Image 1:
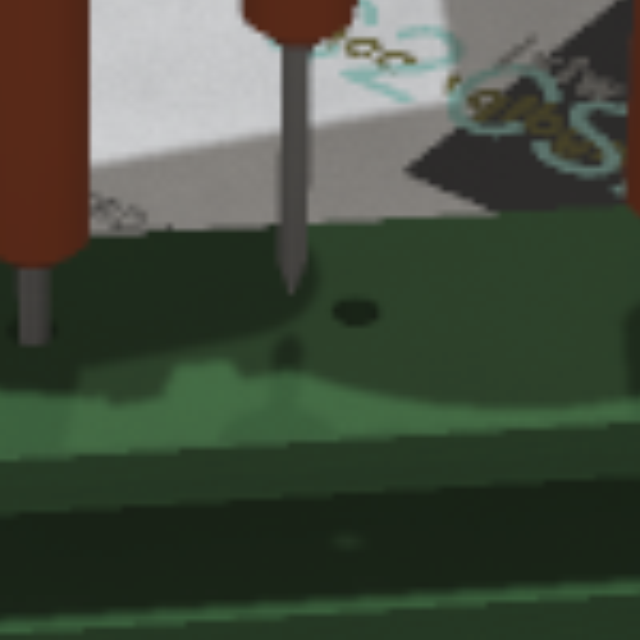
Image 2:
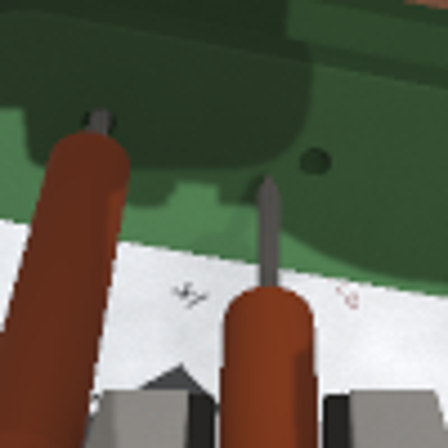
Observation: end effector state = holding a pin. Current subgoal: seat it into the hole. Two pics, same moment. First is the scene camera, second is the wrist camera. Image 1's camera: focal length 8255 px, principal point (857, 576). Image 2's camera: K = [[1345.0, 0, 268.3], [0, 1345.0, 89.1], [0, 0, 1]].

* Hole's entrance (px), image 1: (356, 311)
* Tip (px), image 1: (291, 293)
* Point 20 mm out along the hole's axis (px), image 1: (361, 101)
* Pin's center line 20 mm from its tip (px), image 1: (296, 82)
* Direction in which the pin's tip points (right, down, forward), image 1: [-0.06, 0.79, 0.61]
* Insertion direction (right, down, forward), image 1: [-0.06, 0.79, 0.61]
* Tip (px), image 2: (268, 176)
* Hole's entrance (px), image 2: (314, 163)
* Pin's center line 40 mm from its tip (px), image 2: (268, 415)
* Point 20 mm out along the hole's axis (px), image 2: (320, 264)
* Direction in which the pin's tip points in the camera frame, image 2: [0.00, -0.48, 0.88]
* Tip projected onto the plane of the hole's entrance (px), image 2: (268, 162)
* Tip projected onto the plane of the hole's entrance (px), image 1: (291, 322)
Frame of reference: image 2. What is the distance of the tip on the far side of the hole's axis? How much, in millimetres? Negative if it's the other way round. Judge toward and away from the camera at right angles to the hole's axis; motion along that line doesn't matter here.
0
